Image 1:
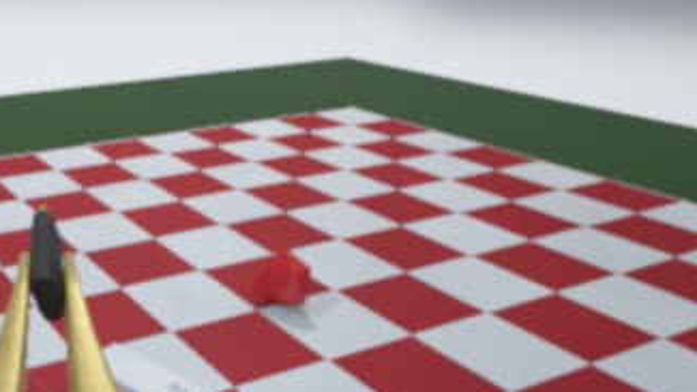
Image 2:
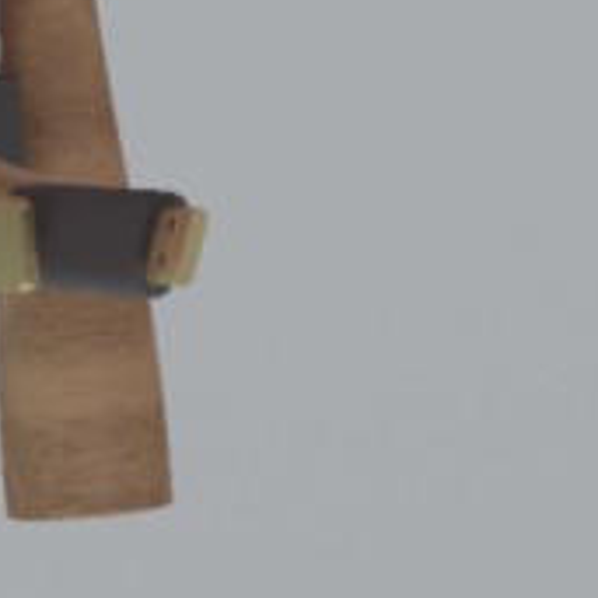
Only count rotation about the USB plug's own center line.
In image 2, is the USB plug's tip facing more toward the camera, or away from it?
toward

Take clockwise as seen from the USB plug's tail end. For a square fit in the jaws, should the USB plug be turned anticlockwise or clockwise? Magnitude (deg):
23° clockwise
